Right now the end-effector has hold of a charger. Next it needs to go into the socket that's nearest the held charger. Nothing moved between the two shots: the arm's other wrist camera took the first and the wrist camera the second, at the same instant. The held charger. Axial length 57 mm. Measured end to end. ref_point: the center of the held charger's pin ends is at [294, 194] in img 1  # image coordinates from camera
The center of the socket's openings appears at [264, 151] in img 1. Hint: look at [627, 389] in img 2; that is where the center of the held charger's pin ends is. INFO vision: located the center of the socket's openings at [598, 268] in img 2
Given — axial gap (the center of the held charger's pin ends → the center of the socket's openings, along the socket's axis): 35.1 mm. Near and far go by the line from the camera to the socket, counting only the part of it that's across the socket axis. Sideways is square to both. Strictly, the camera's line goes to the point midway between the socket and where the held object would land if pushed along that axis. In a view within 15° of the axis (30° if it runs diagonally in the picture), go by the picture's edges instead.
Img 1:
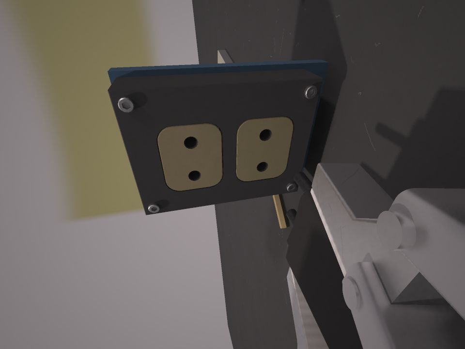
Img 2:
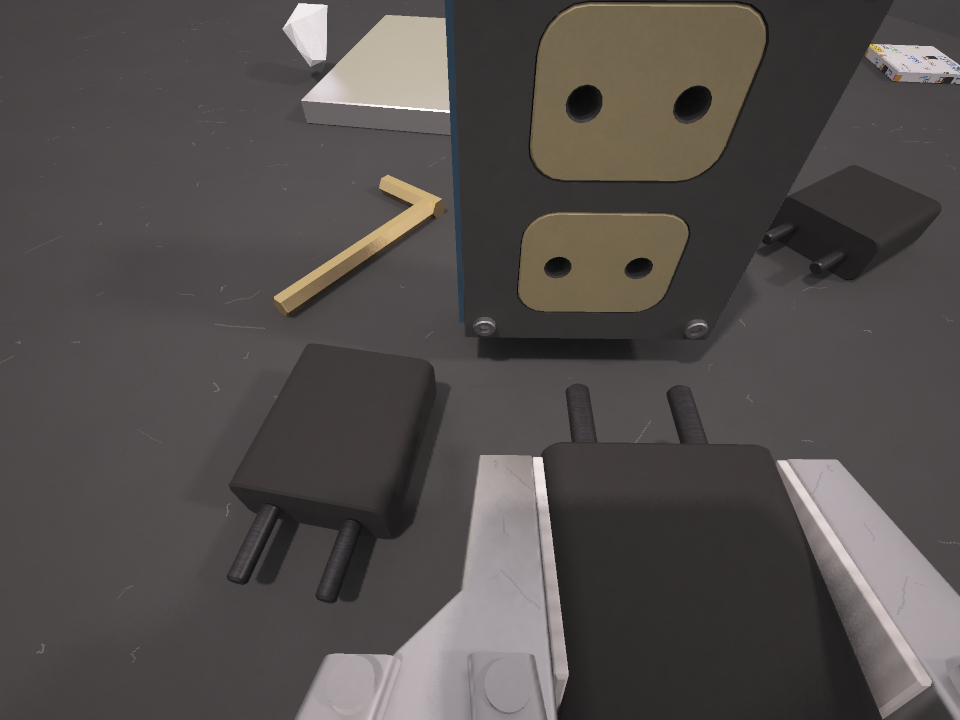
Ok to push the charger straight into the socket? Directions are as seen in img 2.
Yes. It's lined up and straight, so guide it straight in.

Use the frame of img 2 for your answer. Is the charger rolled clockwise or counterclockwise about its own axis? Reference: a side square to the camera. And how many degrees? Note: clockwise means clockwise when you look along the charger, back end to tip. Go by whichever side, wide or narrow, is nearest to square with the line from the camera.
clockwise, 20°
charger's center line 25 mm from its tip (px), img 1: [329, 246]
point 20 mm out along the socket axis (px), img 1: [278, 173]
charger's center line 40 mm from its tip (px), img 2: [681, 629]
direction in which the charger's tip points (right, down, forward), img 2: [0.02, -0.77, 0.64]
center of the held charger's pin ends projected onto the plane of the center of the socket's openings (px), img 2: [600, 268]
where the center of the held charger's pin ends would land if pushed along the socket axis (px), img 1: [264, 150]
